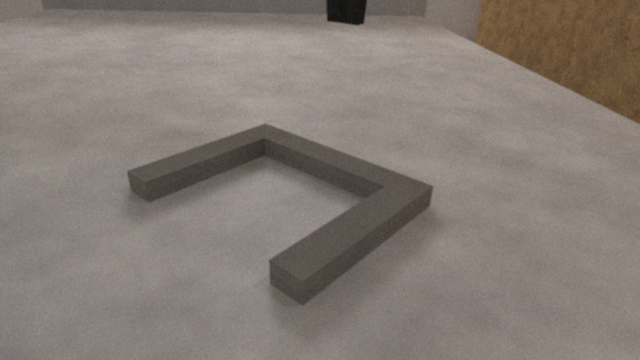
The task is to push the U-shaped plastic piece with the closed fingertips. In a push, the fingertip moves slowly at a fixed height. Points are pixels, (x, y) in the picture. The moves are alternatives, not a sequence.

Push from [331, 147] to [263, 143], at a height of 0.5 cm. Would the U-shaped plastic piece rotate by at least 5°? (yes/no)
yes

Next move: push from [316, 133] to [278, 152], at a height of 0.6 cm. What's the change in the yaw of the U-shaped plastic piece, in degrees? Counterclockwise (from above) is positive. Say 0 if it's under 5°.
10

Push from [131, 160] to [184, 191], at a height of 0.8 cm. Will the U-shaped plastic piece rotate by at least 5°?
Yes.

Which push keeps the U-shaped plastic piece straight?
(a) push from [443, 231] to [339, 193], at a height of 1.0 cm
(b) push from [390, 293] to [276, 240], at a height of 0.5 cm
(a)

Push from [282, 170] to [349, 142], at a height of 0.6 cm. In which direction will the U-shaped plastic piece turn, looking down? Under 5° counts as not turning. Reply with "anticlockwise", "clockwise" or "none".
clockwise
